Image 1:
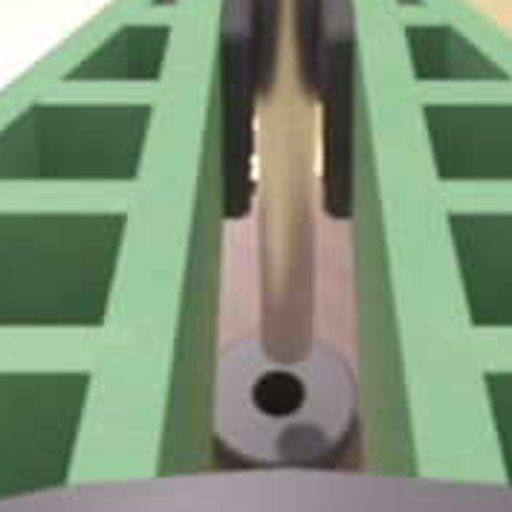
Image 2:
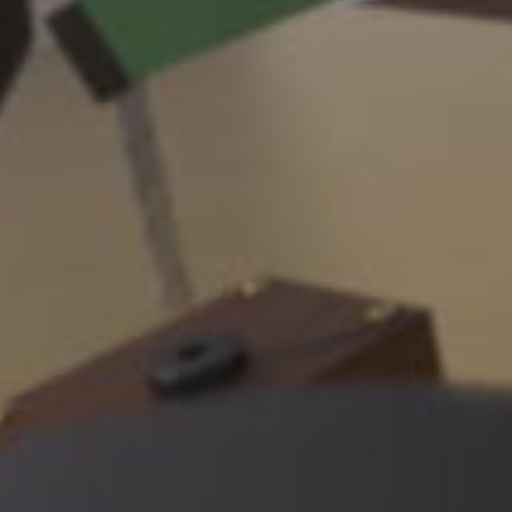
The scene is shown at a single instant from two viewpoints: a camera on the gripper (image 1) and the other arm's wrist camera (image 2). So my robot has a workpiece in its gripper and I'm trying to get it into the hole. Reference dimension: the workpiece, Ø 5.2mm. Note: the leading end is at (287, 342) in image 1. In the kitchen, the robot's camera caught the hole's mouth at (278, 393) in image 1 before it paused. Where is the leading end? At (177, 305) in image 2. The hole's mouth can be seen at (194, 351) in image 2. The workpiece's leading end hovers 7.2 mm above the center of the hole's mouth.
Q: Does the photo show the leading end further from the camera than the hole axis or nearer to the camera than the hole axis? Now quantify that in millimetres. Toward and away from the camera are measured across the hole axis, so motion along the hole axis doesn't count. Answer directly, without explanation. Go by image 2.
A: 1.2 mm further
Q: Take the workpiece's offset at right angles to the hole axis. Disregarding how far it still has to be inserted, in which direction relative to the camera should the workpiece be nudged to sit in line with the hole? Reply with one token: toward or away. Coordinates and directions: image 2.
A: toward
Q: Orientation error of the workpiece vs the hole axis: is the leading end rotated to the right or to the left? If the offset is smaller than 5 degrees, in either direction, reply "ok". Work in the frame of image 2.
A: ok
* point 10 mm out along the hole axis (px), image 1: (278, 336)
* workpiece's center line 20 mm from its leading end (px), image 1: (287, 215)
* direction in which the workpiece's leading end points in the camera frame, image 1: [0.00, 0.72, 0.69]
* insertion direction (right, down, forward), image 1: [0.00, 0.72, 0.69]
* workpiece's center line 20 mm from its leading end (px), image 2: (148, 180)
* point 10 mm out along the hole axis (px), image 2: (179, 289)
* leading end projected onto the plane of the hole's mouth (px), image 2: (188, 350)
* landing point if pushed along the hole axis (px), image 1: (287, 383)
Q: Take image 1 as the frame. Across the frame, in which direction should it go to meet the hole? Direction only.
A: left
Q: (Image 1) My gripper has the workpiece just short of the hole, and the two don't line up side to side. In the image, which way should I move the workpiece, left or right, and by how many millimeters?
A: Left, 0.9 mm
